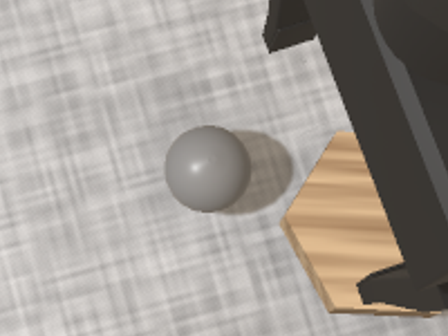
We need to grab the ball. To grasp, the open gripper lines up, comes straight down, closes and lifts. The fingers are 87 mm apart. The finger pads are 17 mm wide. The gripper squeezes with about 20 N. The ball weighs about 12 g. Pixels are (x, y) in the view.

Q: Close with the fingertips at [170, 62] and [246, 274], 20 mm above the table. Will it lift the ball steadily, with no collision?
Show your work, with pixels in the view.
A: Way in: clear.
The fingers overlap it by 14 mm from their tips.
Width at the pads: 31 mm
Once gripped, the pads press on it about 10° from head-on.
Weight: about 12 g
Center of mass: [208, 169], 0 mm horizontally from the middle of where it's gripped
The pads can hold that.
Answer: Yes
